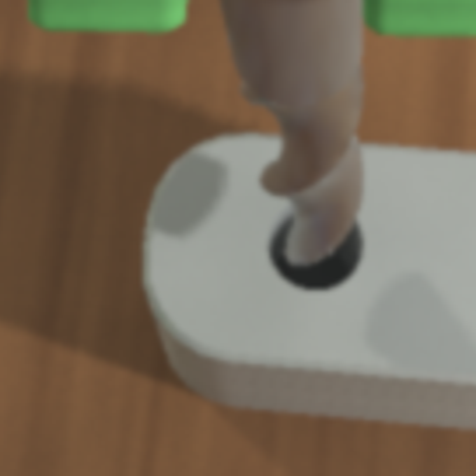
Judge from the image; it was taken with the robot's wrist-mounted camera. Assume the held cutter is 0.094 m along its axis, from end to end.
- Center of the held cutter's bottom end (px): (317, 224)
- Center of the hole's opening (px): (315, 243)
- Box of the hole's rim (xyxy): [267, 197, 363, 291]
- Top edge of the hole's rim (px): (315, 197)
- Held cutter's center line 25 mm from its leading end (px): (309, 153)
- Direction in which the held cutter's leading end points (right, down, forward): [0.06, 0.39, 0.92]
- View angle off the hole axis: 14°
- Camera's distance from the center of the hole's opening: 18.3 cm

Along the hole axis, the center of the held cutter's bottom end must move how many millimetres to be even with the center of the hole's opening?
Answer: Can't tell exactly when looking along the axis: about 4 to 24 mm. A look from the side would settle it.
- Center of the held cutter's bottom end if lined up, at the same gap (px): (317, 224)
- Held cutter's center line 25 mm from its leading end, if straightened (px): (326, 157)
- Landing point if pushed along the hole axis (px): (315, 243)

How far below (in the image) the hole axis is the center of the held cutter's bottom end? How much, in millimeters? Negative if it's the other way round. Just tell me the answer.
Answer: 0.0

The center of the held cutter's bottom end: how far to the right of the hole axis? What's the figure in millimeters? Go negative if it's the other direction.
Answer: 0.0

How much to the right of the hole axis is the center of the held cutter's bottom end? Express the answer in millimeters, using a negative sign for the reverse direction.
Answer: 0.0

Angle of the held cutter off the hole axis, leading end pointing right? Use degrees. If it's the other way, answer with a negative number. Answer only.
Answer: 4

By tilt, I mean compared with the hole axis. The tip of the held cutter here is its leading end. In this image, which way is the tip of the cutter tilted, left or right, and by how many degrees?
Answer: Right, 4 degrees
